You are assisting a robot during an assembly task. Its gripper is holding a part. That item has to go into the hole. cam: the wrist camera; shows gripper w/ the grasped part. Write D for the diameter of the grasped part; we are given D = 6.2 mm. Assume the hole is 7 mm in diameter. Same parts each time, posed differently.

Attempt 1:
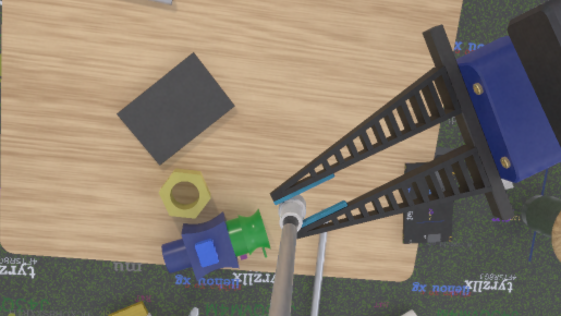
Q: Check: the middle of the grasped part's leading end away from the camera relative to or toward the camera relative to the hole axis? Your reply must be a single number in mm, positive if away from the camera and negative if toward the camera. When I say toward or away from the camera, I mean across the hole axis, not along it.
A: 0

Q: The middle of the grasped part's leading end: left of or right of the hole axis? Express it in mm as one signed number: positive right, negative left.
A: 0

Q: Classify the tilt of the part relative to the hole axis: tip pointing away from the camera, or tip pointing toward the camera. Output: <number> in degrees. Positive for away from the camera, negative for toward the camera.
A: 0

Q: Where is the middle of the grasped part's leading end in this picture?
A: [289, 230]

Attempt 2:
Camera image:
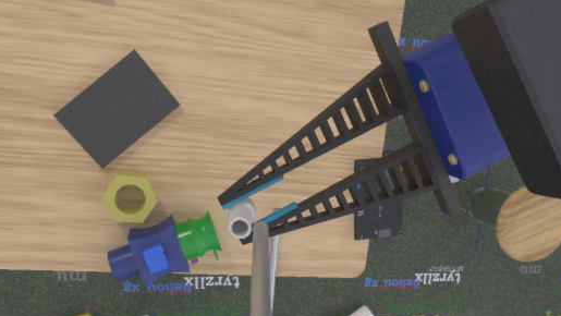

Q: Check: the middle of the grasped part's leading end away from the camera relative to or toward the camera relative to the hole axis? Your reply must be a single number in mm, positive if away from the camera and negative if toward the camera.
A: -1

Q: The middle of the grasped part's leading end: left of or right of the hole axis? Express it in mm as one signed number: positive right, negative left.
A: 9

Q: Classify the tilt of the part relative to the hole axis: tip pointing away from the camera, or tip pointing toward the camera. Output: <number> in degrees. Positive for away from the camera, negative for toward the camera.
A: 0

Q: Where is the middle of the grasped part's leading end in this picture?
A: [260, 228]

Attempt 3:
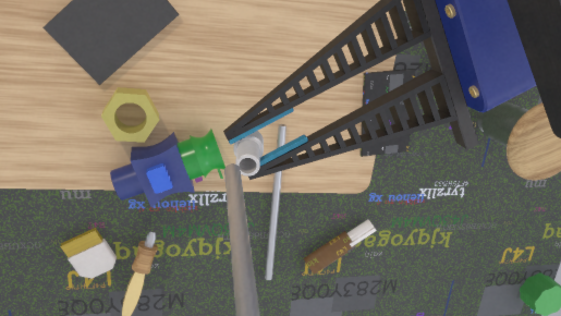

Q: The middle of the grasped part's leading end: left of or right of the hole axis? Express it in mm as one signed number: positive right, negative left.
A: -6

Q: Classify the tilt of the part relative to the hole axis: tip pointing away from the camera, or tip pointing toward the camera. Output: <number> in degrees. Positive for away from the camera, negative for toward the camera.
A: -1

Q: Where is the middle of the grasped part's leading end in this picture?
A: [232, 170]

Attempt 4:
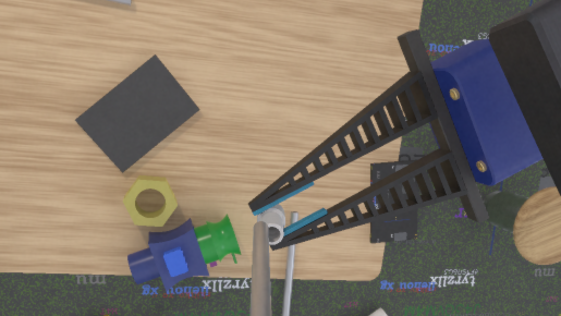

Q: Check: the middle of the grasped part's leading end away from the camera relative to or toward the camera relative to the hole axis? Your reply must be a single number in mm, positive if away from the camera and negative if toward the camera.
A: -4

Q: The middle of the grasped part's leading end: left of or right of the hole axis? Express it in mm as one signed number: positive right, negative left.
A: -5

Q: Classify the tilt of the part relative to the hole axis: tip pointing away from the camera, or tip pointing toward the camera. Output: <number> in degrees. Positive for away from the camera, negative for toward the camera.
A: 0

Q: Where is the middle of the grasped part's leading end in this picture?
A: [260, 228]

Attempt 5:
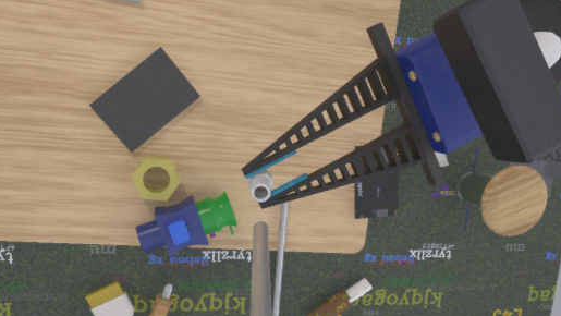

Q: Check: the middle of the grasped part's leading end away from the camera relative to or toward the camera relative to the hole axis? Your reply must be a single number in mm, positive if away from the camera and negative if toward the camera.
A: 0

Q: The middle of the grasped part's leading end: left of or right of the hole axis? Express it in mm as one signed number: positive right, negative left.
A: 0

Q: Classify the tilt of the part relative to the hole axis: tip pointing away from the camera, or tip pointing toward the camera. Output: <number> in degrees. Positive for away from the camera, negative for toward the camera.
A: 0

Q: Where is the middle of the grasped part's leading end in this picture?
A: [260, 228]

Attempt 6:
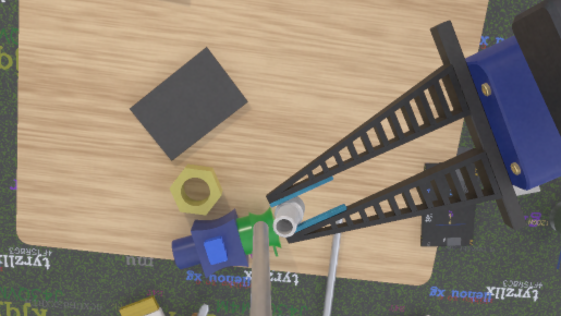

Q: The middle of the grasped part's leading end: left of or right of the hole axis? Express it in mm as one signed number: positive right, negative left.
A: -9

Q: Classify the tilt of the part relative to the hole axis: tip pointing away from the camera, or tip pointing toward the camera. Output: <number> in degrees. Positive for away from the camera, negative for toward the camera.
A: 4

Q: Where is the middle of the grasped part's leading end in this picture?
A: [260, 228]

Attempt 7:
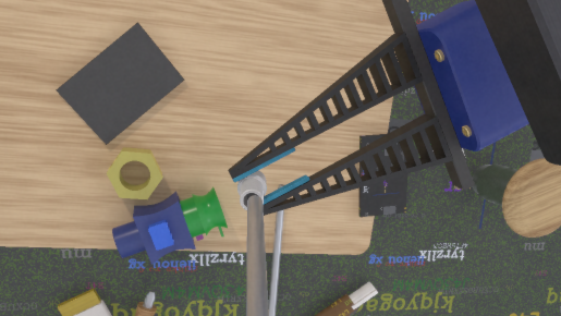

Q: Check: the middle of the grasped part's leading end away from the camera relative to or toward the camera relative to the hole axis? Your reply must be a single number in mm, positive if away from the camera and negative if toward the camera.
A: 0

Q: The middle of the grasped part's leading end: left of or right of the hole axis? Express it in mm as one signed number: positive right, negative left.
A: 1

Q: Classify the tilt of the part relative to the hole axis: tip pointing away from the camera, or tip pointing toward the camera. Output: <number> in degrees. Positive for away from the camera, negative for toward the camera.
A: -4

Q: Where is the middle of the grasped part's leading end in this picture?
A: [255, 202]

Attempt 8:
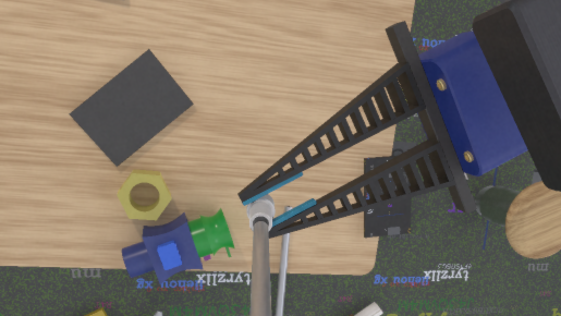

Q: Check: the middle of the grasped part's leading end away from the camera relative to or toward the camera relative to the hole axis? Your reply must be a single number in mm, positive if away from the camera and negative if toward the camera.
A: 0

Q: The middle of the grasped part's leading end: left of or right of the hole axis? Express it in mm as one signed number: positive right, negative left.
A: 0

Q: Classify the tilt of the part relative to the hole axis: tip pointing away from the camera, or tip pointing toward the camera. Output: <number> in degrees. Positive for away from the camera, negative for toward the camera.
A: 0

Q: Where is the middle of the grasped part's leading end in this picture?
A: [260, 228]
